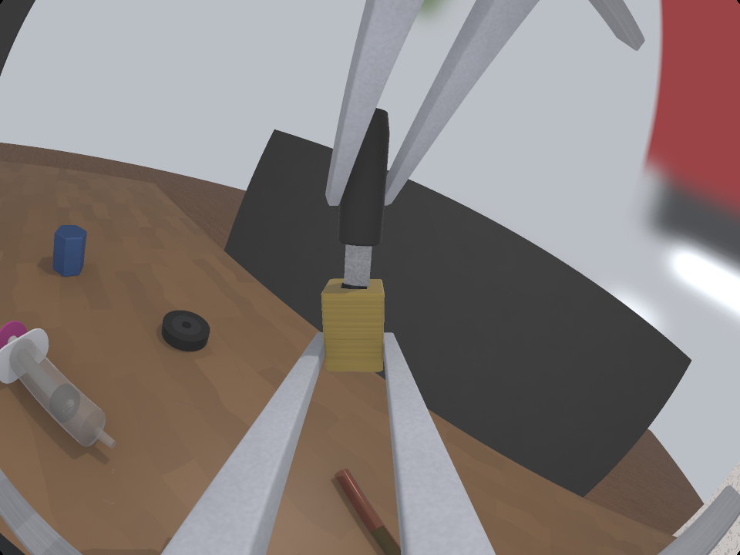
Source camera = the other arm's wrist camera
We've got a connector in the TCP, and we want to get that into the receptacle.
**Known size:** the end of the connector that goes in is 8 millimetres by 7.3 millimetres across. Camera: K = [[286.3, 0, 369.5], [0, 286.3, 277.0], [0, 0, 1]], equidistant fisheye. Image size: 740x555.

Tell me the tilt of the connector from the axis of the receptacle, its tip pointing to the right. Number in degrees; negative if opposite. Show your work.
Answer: Tip at [357, 282]
30 mm back along its center line: [363, 179]
If it were straight, that would be at [356, 179]
The difference has a component of 7.1 px to the right
At about 3.55 px/mm, that's 7.1 / 3.55 = 2.0 mm
Its back end leans asin(2.0 / 30) = 4° that way, so its tip points to the left
Final answer: -4

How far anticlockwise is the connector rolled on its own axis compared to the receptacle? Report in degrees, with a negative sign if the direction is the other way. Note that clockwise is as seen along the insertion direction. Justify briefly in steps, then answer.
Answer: Across its tip, its midline runs from [344, 281] to [369, 282]
Matched to the receptacle, that would run from [344, 281] to [369, 282]
So it's rolled about 0°
Final answer: 0

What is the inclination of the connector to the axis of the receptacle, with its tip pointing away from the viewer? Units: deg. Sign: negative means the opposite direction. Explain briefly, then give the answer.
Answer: If it were straight, the connector would be seen about 76° from end-on
It's seen about 72° from end-on
Its back end leans 76 - 72 = 4° toward the viewer, so its tip points away from the viewer
Final answer: 4
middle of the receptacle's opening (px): [354, 285]
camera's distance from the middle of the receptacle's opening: 8.4 cm
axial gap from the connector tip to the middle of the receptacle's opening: 0.6 mm
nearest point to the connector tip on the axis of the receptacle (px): [354, 283]
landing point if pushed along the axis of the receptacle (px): [357, 284]
